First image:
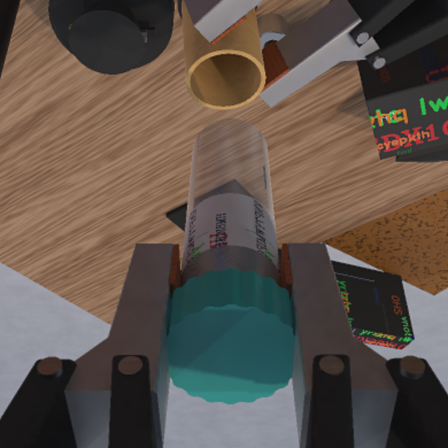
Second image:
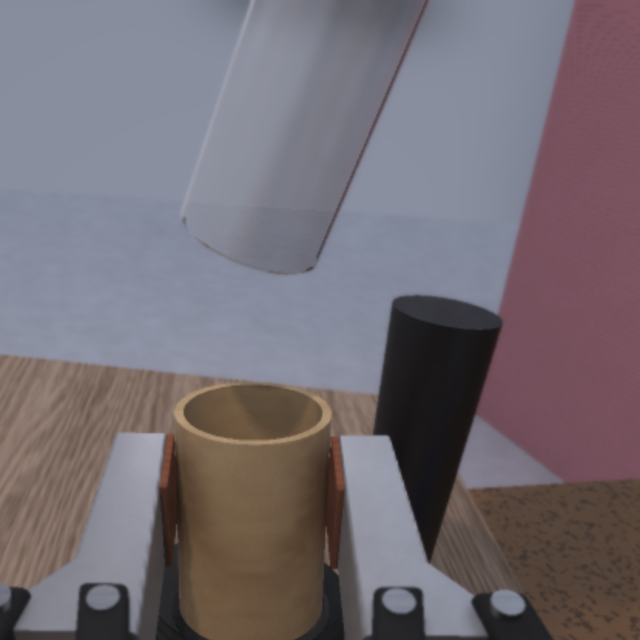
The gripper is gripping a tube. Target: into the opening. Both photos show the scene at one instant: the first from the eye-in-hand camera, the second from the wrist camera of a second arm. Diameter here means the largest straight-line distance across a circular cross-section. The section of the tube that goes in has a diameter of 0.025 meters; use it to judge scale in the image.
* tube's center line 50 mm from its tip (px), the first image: (230, 240)
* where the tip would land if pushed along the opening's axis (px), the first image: (223, 85)
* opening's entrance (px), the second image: (253, 410)
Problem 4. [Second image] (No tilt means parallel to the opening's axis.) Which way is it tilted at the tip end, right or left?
left
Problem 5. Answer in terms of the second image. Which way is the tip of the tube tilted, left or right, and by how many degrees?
Left, 19 degrees
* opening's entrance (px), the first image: (225, 81)
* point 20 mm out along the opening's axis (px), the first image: (230, 122)
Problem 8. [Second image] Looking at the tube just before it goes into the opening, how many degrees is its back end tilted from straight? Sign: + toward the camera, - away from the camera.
+9°
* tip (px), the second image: (247, 241)
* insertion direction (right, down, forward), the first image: [-0.08, -0.82, 0.56]
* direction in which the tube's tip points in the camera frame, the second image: [-0.34, 0.81, 0.48]
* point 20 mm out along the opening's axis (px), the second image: (254, 306)
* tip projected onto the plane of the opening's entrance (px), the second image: (246, 406)
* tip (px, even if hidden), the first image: (230, 150)
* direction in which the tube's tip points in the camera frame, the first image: [0.00, -0.58, 0.82]
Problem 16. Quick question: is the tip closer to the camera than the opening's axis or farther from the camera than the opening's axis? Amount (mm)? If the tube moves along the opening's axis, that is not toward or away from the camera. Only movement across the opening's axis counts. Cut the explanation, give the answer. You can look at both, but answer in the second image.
farther, 1.9 mm
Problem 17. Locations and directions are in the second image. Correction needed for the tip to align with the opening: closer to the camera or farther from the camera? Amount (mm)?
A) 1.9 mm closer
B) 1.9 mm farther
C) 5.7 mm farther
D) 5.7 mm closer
A
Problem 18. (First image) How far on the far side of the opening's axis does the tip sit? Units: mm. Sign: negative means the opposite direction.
2.1
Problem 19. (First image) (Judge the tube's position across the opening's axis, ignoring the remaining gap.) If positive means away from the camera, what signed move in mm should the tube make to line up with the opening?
-2.1 mm
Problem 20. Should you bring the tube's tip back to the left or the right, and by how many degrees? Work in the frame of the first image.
The left, 3°
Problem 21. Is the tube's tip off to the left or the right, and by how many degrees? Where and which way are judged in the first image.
The right, 3°
